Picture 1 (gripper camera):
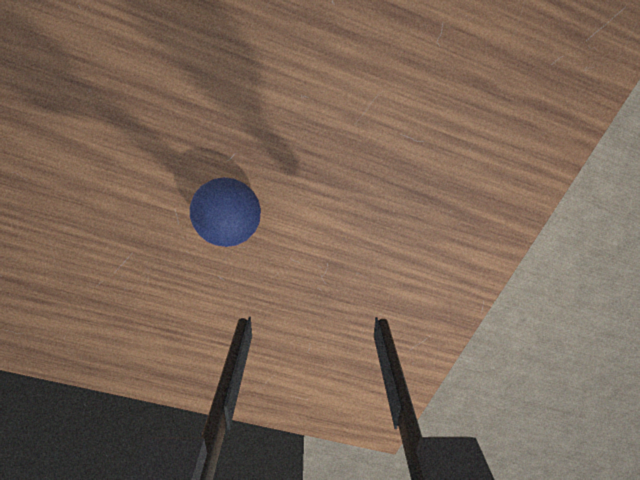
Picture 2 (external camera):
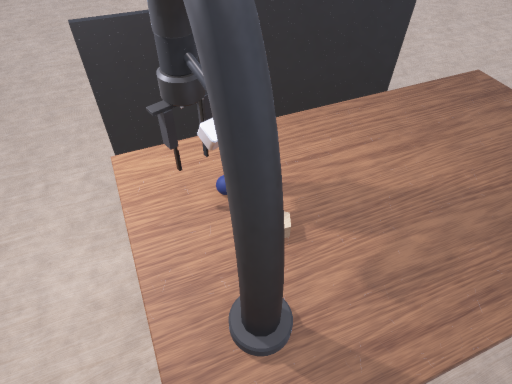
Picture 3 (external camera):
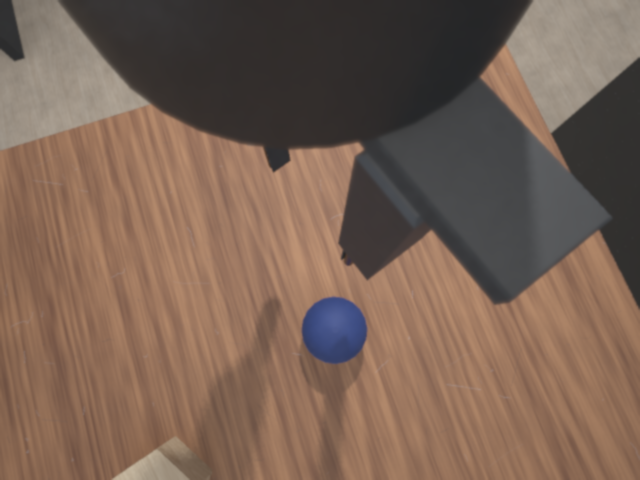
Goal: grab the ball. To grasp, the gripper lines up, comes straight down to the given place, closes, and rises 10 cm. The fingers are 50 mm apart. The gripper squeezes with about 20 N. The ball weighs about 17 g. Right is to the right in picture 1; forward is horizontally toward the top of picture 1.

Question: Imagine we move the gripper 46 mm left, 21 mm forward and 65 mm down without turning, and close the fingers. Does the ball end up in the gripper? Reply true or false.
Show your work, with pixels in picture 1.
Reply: Open fingertips: (183, 220) and (275, 220)
Their height above the table: 22 mm
Way in: clear.
The fingers overlap it by 16 mm from their tips.
Width at the pads: 36 mm
Once gripped, the pads press on it about 10° from head-on.
Weight: about 17 g
Center of mass: (226, 212), 4 mm horizontally from the middle of where it's gripped
The pads can hold that.
Answer: true
